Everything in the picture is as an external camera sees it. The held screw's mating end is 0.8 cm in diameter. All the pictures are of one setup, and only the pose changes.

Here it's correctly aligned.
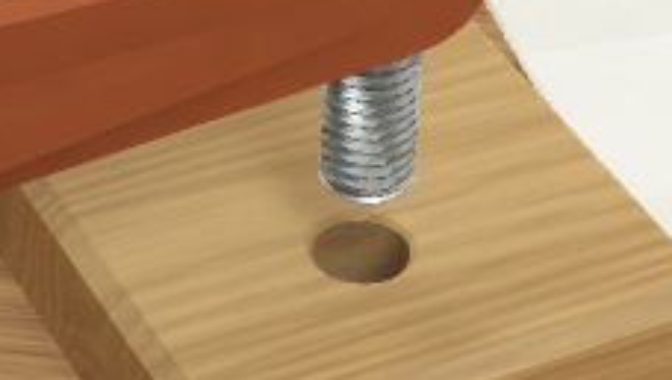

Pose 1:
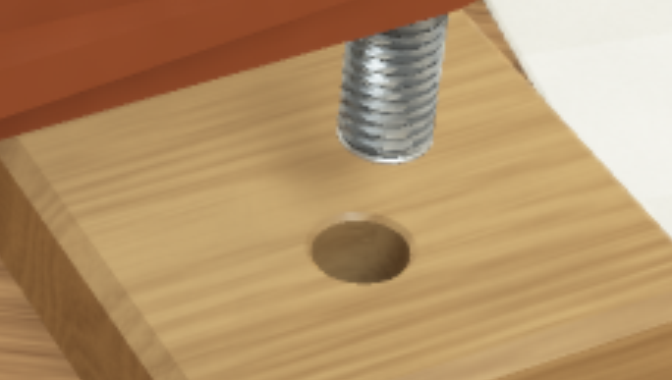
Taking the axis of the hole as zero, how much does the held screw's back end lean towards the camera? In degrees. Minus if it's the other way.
0
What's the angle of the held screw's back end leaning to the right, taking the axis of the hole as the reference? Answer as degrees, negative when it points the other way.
2
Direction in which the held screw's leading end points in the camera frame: [-0.08, 0.81, 0.59]
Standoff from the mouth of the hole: 12.1 mm

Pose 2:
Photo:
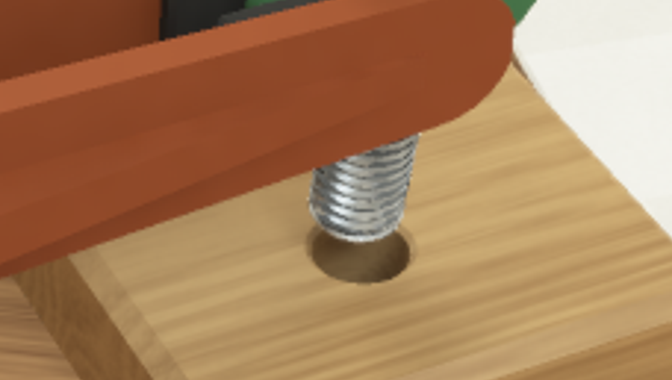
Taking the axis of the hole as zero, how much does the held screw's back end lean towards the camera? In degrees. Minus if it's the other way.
9
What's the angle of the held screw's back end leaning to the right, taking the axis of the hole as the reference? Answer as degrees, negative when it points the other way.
5
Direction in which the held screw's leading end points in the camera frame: [-0.13, 0.71, 0.69]
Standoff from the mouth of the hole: 5.2 mm

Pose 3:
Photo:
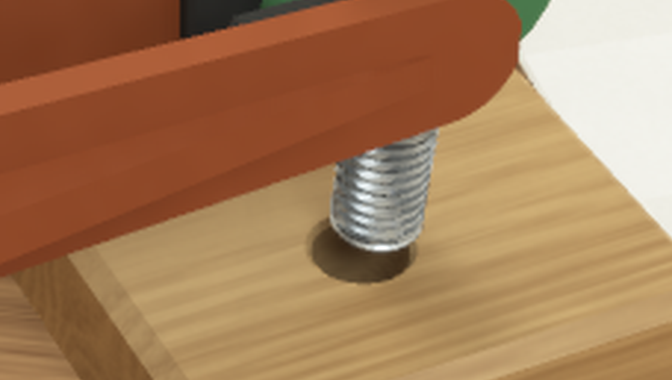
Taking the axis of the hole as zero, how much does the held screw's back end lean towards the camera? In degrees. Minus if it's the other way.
5
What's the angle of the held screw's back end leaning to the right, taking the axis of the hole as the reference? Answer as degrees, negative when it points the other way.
3
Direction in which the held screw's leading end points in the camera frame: [-0.10, 0.75, 0.65]
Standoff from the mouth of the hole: 1.4 mm

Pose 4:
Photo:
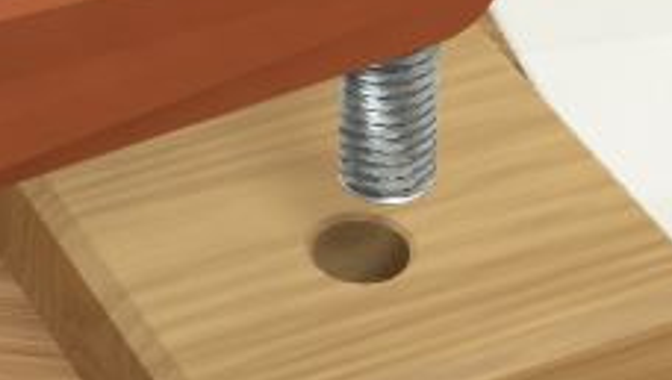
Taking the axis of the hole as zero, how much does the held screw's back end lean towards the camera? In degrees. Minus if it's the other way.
-3
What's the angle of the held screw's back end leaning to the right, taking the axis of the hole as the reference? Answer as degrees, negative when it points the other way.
-2
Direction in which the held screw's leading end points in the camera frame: [-0.01, 0.84, 0.54]
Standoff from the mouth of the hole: 10.0 mm

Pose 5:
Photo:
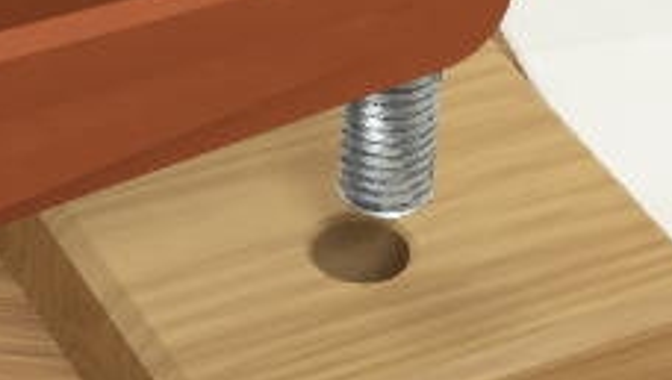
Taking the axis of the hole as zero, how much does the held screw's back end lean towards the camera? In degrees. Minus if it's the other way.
0
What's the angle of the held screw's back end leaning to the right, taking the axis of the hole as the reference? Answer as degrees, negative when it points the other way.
0
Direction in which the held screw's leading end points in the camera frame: [-0.05, 0.81, 0.58]
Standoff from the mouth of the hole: 5.2 mm

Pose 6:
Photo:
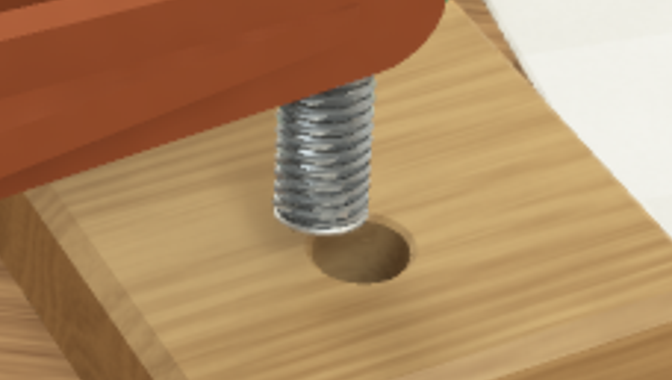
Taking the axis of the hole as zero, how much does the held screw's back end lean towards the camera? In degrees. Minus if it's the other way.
-11
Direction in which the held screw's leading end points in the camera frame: [-0.05, 0.91, 0.42]
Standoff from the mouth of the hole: 4.3 mm

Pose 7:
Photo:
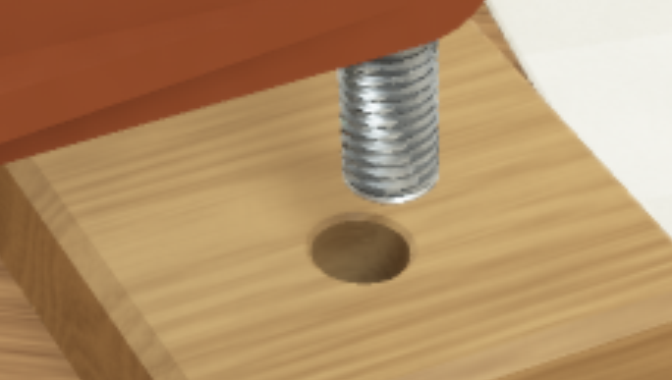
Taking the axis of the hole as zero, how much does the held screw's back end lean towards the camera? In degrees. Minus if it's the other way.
1
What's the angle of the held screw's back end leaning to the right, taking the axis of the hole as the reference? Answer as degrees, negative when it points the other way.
-4
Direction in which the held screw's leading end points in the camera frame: [0.02, 0.81, 0.59]
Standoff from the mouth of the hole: 10.4 mm
